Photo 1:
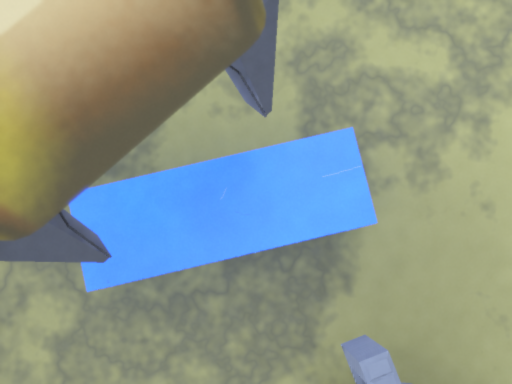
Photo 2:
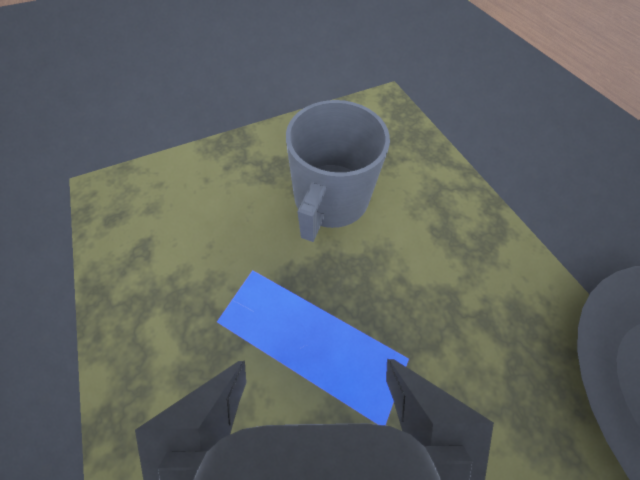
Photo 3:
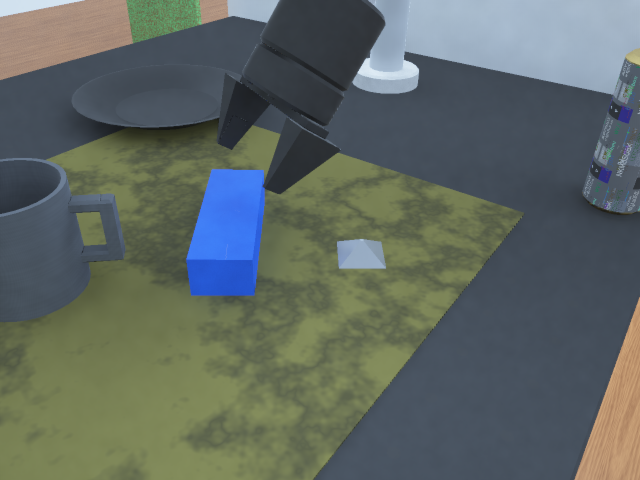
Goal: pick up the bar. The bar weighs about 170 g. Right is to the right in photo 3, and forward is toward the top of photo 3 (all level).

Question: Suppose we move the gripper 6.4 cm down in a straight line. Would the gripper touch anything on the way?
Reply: Yes
